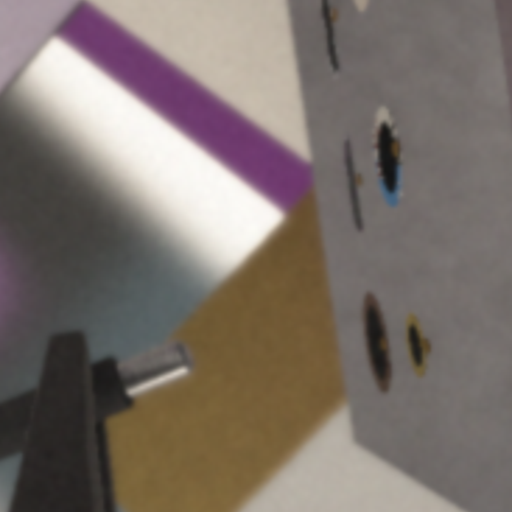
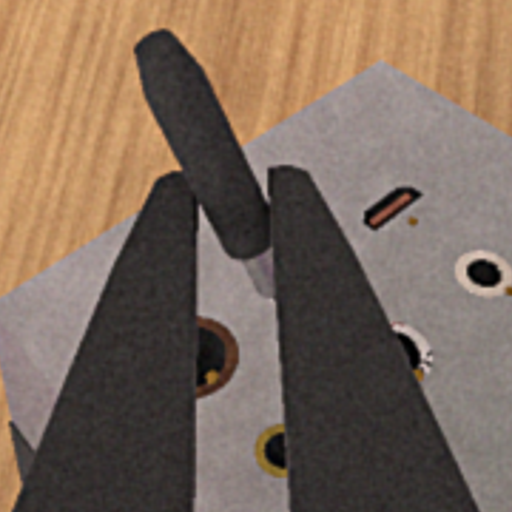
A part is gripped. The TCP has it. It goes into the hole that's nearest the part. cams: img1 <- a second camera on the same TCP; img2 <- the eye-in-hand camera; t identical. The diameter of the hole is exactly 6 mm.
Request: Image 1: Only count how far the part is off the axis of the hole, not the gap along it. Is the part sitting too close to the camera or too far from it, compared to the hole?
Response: Too far
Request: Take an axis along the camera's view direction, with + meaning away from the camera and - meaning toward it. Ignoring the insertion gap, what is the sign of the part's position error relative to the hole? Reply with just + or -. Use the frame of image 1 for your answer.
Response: +
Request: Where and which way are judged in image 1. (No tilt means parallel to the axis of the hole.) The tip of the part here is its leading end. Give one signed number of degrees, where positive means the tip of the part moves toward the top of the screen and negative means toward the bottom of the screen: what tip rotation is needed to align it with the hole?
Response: -14
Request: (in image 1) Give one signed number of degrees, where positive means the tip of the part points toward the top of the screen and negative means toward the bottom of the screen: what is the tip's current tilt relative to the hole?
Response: 14
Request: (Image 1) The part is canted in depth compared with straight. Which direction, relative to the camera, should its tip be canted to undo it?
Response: Away from the camera
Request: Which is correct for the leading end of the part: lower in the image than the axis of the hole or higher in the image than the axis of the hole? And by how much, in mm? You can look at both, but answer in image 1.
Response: 3.4 mm higher
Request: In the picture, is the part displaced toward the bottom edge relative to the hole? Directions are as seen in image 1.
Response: No
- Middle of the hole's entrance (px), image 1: (415, 345)
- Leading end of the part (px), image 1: (189, 353)
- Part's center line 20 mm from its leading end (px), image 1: (68, 403)
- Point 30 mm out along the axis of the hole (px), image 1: (194, 377)
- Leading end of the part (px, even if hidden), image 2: (275, 285)
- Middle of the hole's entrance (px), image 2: (282, 450)
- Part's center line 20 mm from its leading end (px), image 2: (228, 192)
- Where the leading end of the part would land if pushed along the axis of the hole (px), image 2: (278, 417)
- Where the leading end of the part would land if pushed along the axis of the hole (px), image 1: (403, 321)
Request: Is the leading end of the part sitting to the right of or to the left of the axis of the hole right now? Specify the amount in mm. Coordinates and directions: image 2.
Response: 0.6 mm left
